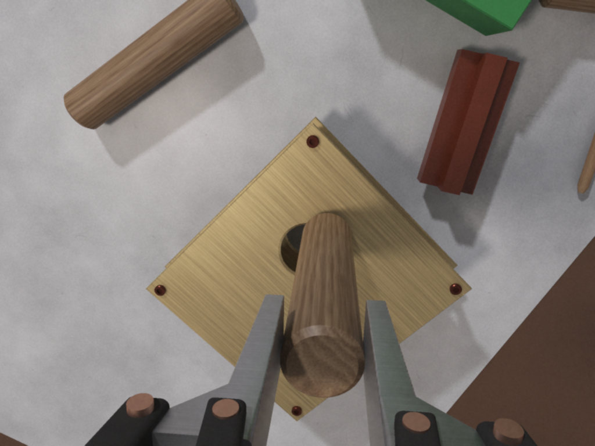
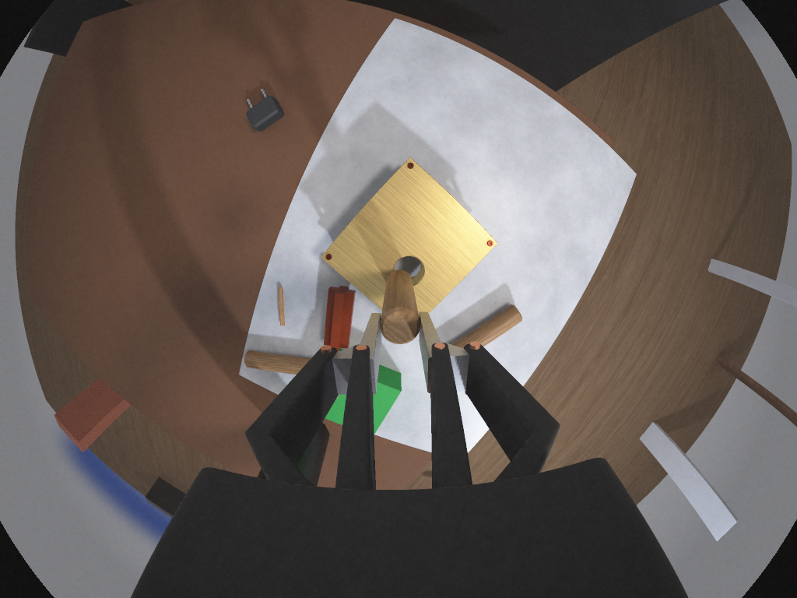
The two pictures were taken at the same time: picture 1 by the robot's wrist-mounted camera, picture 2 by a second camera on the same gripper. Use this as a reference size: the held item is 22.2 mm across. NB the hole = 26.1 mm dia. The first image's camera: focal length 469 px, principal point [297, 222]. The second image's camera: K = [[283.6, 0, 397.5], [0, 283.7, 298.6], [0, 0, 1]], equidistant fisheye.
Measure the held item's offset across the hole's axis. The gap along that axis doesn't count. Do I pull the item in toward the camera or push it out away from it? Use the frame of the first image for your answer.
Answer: Push it out away from the camera, 10 mm.
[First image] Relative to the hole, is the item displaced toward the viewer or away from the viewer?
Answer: Toward the viewer
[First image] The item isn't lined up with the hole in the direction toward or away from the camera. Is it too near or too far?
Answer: Too near
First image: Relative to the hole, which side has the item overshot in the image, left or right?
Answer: Right
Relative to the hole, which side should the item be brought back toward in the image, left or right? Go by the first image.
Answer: Left
